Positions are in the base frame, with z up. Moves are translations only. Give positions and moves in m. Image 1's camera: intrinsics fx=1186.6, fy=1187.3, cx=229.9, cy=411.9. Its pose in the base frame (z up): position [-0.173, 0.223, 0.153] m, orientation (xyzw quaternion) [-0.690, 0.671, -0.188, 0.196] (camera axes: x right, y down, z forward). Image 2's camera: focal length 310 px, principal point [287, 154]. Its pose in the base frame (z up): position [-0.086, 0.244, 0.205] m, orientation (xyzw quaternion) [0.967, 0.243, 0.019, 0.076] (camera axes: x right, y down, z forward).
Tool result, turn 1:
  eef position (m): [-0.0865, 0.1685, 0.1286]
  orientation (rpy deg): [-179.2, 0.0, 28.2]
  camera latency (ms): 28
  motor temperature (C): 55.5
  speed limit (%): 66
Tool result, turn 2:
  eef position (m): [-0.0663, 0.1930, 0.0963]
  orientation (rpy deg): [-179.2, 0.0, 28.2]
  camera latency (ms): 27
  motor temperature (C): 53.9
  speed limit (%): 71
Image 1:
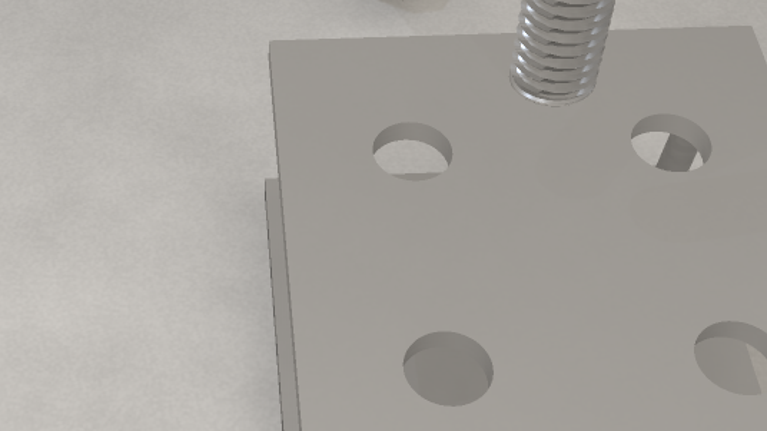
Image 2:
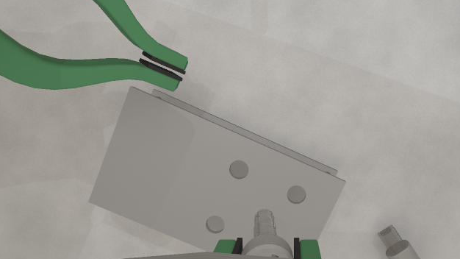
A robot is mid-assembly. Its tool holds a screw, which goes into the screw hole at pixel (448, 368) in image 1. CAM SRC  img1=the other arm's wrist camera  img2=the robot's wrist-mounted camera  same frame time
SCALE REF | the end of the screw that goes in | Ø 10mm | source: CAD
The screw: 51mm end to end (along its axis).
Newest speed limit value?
71%
